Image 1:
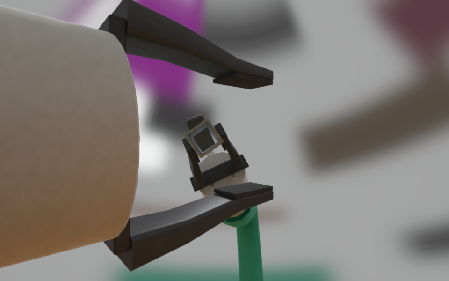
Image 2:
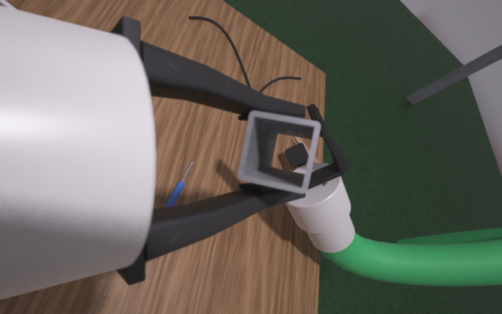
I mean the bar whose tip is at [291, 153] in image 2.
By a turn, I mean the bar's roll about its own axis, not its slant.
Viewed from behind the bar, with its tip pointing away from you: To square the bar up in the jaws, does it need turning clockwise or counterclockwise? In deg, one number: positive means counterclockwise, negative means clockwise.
11.5
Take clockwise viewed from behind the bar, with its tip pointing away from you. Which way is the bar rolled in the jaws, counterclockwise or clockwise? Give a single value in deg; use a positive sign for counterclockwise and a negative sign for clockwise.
-11.5
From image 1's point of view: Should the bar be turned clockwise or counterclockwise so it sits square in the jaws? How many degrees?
11.5° clockwise
